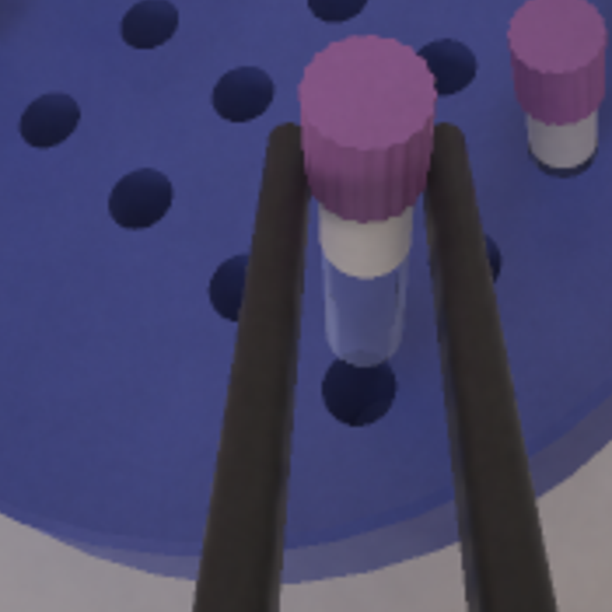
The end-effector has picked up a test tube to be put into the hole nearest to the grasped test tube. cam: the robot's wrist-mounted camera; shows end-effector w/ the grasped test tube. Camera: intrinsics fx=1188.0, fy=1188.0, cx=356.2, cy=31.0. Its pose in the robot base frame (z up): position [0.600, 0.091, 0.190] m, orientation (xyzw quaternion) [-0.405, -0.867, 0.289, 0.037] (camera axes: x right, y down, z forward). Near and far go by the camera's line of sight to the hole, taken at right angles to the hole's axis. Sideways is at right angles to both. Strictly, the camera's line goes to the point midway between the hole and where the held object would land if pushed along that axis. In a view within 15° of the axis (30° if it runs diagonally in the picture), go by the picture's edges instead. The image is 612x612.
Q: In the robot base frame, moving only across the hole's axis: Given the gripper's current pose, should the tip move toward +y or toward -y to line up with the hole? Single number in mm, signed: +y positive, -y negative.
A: -0.3
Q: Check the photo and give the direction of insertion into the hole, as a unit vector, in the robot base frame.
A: [0.00, 0.00, -1.00]
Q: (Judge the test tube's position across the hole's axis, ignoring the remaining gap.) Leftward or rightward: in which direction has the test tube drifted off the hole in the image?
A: Rightward
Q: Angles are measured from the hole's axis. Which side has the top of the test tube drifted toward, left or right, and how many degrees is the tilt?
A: Right, 10°
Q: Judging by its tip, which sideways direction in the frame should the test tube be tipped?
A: Right
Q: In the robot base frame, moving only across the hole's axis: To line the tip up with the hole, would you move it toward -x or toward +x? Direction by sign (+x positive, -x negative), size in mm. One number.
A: +4.3
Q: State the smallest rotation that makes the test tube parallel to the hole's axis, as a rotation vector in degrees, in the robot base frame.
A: [5, 9, 0]
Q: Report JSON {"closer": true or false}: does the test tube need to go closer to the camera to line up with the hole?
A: {"closer": true}
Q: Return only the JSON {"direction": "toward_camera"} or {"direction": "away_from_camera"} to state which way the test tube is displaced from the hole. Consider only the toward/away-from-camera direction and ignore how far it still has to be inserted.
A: {"direction": "away_from_camera"}
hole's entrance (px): (358, 387)
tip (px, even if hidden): (364, 332)
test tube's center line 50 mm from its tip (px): (367, 133)
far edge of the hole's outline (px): (341, 355)
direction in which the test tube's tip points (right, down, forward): [0.00, 0.58, 0.81]
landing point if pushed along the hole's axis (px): (381, 365)
